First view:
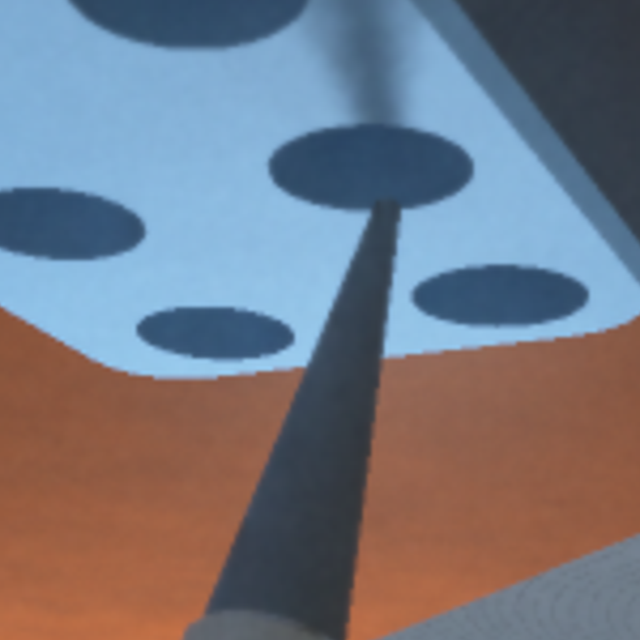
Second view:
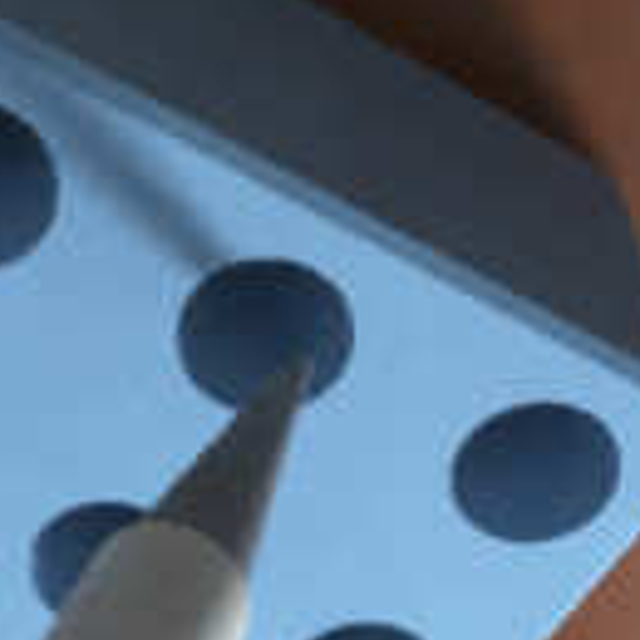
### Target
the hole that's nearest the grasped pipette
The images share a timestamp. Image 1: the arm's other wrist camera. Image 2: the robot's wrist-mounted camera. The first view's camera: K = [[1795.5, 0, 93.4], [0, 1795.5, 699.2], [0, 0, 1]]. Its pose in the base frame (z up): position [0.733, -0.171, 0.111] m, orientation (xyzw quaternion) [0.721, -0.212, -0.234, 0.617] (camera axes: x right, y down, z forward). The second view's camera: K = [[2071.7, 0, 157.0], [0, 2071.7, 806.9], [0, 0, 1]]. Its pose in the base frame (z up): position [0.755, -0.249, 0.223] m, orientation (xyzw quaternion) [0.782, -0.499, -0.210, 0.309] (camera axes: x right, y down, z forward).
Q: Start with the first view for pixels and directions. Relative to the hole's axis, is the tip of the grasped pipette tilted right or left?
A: Right
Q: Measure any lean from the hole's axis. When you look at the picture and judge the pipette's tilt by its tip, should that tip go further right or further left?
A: The tip should go further left.
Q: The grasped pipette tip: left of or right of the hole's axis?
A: Right
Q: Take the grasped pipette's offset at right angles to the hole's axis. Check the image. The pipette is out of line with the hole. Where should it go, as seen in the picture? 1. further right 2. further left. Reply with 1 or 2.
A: 2
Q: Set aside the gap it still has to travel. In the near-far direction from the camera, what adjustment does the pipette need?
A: Move it nearer the camera.
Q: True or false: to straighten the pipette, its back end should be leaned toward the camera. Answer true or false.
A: false
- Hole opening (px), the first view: (370, 170)
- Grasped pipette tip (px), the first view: (388, 206)
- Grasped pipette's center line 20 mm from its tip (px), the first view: (336, 401)
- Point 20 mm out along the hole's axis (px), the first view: (356, 397)
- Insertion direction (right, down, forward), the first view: [0.08, -0.99, 0.13]
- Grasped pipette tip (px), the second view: (300, 363)
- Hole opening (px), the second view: (264, 338)
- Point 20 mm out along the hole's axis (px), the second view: (268, 455)
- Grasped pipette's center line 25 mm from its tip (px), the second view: (230, 486)
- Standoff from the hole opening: 1.7 mm
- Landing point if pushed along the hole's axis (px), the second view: (299, 354)
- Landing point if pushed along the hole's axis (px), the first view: (389, 187)
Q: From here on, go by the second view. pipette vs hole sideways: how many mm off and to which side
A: 3.3 mm, right
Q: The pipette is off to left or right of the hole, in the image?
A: Right
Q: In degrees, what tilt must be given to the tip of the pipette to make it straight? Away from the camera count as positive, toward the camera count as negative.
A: -7°
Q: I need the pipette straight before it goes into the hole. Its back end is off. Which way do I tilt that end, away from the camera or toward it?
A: Away from the camera.
